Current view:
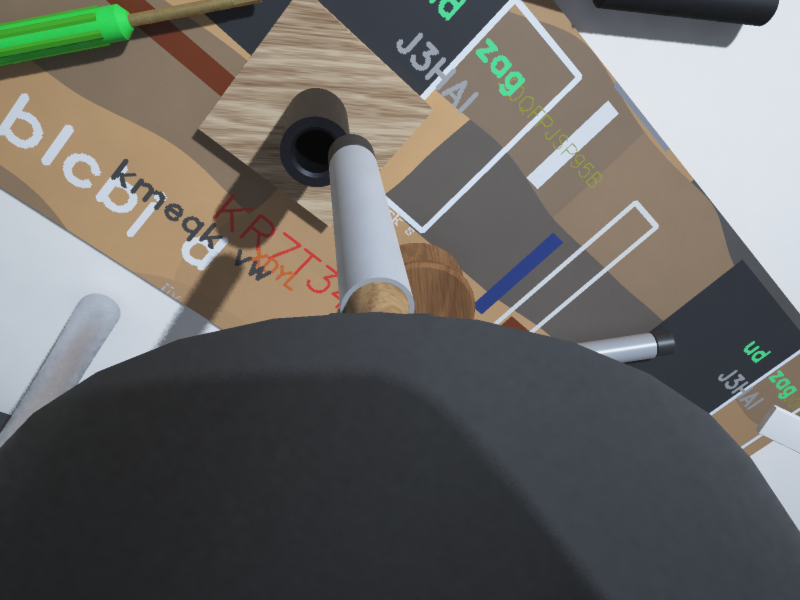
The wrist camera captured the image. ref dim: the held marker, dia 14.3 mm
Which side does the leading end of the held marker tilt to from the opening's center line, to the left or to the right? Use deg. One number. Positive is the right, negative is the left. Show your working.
Leading end at (351, 155)
50 mm back along its center line: (363, 227)
If it were straight, that would be at (359, 220)
The difference has a component of 3.8 px to the right
At about 4.18 px/mm, that's 3.8 / 4.18 = 0.9 mm
Its tail end leans asin(0.9 / 50) = 1° that way, so its leading end points to the left
Answer: -1

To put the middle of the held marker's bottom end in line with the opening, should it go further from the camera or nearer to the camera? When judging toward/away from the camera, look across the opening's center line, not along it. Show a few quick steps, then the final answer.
Leading end at (351, 155), opening at (316, 152)
Gap along the axis ≈ 30.3 mm
Pushed straight in, it lands at (347, 129)
Its miss has a component of 23.0 px nearer to the camera
Scale that way ≈ 2.8 px/mm
Offset = 23.0 / 2.8 = 8.2 mm
Answer: further

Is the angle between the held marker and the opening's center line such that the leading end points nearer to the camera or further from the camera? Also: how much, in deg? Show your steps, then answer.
Leading end at (351, 155)
50 mm back along its center line: (363, 227)
If it were straight, that would be at (359, 220)
The difference has a component of 7.3 px further from the camera
At about 3.86 px/mm, that's 7.3 / 3.86 = 1.9 mm
Its tail end leans asin(1.9 / 50) = 2° that way, so its leading end points nearer to the camera
Answer: nearer, 2°

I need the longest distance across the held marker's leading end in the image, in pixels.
40 px

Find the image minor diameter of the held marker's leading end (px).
38 px

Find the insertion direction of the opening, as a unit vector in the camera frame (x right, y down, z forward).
[-0.11, -0.51, 0.85]

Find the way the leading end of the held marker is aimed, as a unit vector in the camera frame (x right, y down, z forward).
[-0.13, -0.54, 0.83]
